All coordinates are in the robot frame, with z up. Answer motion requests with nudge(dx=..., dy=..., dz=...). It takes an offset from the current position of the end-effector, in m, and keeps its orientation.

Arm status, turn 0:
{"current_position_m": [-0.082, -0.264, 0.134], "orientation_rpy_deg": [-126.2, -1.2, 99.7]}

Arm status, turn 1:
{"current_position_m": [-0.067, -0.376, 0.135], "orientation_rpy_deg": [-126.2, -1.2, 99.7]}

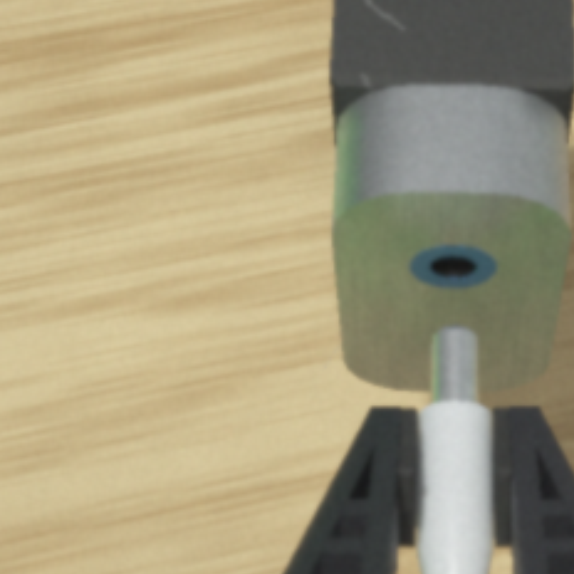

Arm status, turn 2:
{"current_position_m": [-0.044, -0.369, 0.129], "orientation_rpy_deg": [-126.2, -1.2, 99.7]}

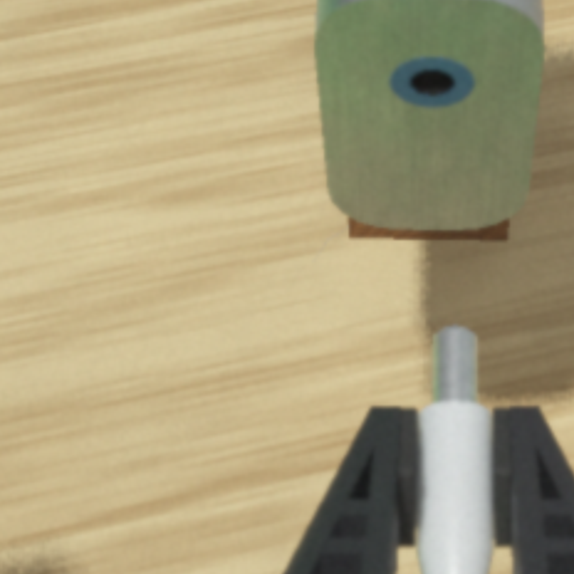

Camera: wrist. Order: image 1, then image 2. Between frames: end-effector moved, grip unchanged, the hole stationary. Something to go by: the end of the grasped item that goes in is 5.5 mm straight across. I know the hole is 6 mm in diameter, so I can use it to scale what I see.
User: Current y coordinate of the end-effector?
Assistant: -0.369

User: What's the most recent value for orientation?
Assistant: [-126.2, -1.2, 99.7]

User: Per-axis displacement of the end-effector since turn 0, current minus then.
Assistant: [0.038, -0.105, -0.005]
